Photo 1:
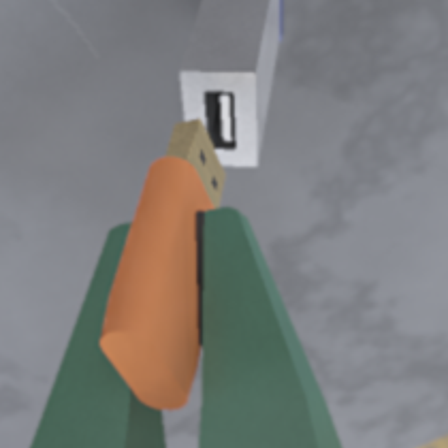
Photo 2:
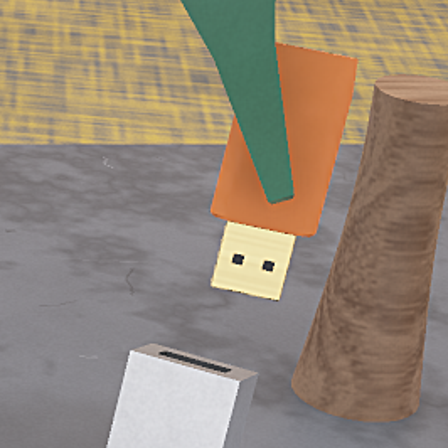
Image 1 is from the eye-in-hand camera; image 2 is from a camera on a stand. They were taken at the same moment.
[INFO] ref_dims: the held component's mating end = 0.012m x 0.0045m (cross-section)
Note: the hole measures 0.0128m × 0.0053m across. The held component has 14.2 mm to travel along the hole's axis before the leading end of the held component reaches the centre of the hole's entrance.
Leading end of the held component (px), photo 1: (200, 149)
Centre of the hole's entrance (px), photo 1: (220, 121)
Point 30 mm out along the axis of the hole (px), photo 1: (192, 244)
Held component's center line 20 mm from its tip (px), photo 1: (178, 239)
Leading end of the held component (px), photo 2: (244, 292)
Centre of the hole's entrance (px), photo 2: (194, 361)
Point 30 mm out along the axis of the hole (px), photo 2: (236, 197)
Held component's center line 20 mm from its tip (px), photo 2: (273, 180)
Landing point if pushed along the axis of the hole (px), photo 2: (224, 369)
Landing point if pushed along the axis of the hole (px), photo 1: (214, 96)
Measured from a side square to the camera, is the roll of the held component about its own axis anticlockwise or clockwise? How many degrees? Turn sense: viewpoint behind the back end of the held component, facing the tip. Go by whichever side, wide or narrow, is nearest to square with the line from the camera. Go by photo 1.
32 degrees anticlockwise
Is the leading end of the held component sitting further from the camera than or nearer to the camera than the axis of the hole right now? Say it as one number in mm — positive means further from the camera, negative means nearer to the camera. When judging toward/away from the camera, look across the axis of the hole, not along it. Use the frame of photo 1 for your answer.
-5.0
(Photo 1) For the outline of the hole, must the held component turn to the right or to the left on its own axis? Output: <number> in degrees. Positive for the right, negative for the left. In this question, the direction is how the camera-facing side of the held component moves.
17
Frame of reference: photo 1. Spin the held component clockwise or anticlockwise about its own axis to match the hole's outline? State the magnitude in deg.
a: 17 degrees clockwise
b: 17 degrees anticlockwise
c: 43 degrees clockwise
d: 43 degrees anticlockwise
a
